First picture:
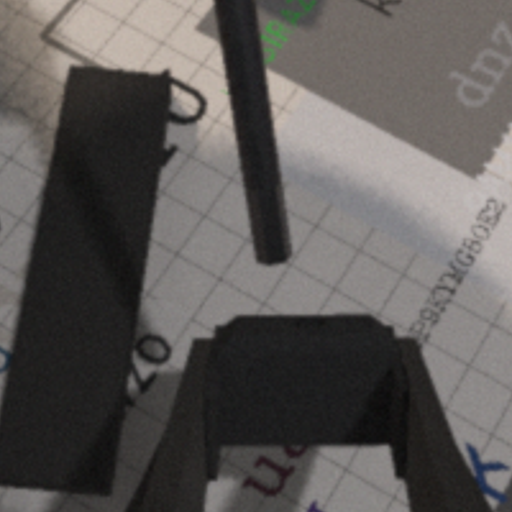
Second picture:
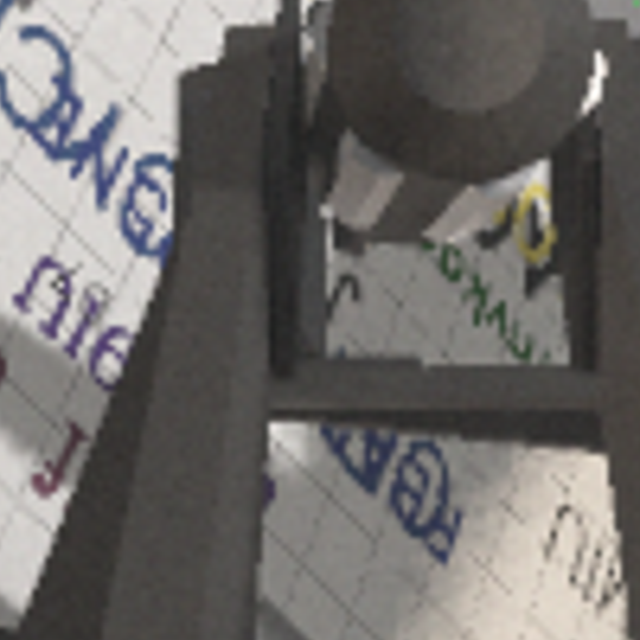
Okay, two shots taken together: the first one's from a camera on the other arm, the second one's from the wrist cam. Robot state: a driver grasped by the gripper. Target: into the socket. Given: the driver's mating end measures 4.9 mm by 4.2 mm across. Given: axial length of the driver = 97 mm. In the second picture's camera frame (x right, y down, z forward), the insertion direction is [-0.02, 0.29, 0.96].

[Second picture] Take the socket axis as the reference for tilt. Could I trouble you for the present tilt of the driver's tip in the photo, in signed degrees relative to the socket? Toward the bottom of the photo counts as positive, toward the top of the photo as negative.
-7.6°

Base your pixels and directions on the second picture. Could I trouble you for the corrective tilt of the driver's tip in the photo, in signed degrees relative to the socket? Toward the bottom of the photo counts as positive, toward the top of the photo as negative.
+7.6°

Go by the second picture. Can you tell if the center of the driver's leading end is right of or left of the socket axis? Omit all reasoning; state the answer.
right

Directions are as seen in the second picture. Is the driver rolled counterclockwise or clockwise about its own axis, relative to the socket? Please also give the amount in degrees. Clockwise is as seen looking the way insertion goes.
Hard to tell from this view: probably between 13.0 degrees clockwise and 16.0 degrees counterclockwise. I'd look again from closer, or from another side.

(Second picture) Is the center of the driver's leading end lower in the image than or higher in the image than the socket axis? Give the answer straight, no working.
lower

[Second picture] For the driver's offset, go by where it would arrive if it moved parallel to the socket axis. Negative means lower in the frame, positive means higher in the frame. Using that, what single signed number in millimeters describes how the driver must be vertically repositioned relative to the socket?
+4 mm
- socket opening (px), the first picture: (309, 322)
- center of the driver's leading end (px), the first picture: (274, 260)
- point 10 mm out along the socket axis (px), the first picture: (309, 253)
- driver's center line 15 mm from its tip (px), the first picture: (256, 144)
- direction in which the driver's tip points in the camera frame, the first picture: [0.13, 0.91, 0.40]
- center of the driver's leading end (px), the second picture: (354, 231)
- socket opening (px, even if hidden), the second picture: (239, 212)
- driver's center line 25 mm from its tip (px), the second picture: (372, 200)
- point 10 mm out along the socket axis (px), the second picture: (231, 186)
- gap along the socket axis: 12 mm
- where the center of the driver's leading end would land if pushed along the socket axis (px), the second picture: (357, 260)
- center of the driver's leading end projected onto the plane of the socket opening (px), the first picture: (275, 346)
